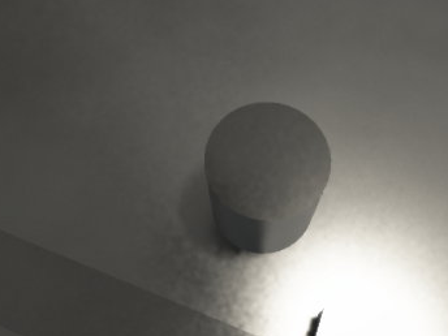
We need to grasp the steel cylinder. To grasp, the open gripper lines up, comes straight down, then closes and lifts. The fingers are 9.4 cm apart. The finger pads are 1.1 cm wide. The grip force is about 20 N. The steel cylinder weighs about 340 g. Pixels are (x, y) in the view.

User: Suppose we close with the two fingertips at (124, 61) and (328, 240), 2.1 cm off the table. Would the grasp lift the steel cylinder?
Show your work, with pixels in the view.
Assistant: Way in: clear.
The fingers overlap it by 2.0 cm from their tips.
Width at the pads: 3.5 cm
Once gripped, the pads press on it head-on.
Weight: about 340 g
Center of mass: (264, 182), 0.1 cm horizontally from the middle of where it's gripped
The pads can hold that.
Answer: Yes.
